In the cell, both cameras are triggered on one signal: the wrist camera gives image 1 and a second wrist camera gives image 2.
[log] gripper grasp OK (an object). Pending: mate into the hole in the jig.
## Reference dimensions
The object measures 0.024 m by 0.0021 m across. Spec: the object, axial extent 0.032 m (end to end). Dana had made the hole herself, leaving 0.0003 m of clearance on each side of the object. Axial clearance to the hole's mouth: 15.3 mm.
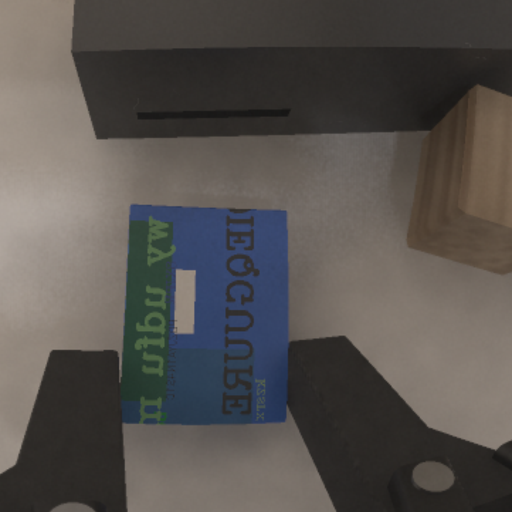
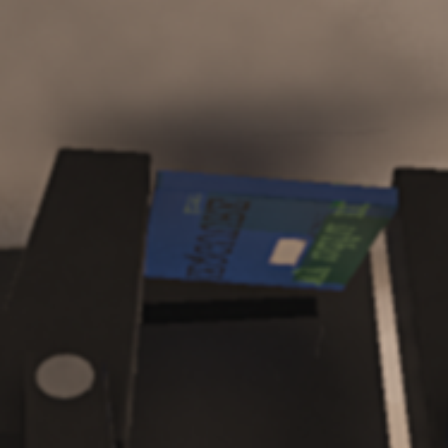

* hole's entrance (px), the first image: [214, 114]
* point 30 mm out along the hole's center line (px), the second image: [238, 252]
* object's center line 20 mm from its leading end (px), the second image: [262, 224]

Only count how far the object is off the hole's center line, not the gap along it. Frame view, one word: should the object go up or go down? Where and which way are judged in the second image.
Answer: down

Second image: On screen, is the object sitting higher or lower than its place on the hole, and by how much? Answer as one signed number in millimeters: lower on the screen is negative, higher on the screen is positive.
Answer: +1.1 mm

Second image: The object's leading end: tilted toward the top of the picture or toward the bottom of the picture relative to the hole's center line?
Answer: down

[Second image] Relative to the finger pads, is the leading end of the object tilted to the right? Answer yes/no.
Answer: no
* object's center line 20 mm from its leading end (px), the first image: [206, 342]
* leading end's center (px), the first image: [209, 209]
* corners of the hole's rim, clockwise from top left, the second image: [123, 304], [316, 295], [318, 316], [124, 326]
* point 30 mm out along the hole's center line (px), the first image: [223, 305]
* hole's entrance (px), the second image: [221, 310]
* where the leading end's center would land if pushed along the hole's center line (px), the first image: [204, 117]
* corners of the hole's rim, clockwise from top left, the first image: [136, 112], [291, 108], [287, 116], [137, 119]

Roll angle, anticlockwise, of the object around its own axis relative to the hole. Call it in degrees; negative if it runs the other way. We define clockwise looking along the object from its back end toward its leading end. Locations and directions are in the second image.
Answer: -6

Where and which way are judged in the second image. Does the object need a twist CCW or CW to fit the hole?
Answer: It needs a 6° twist CCW.
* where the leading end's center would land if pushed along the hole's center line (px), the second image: [232, 302]

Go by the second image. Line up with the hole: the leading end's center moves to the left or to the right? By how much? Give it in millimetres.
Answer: 1.4 mm left

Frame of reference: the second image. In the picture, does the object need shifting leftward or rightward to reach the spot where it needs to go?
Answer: It needs shifting leftward.
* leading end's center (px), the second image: [241, 274]

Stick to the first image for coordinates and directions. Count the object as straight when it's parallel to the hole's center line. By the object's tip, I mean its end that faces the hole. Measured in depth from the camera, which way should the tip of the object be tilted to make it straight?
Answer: Away from the camera
